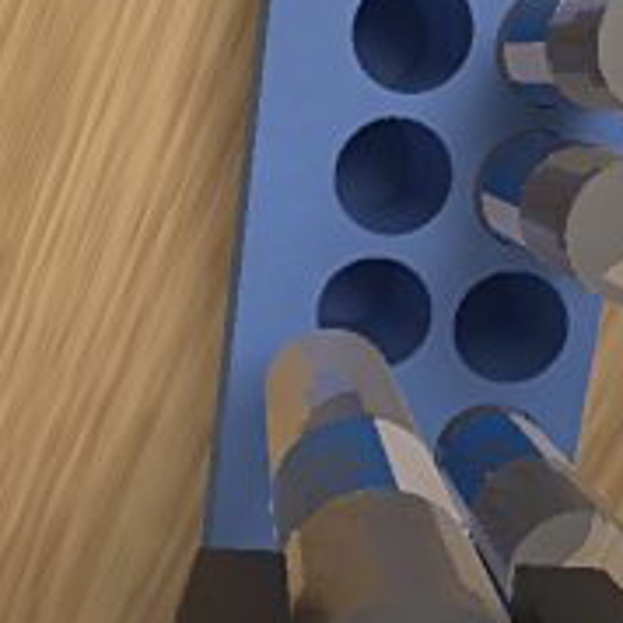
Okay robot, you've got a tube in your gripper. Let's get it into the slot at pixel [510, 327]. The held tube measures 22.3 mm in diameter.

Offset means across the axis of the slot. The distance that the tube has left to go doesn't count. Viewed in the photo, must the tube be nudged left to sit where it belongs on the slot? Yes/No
No

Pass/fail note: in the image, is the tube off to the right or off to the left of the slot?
Off to the left

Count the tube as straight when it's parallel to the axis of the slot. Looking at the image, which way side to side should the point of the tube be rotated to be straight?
Left

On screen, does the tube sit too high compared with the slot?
No

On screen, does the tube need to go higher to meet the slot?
Yes

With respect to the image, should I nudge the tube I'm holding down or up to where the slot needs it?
up
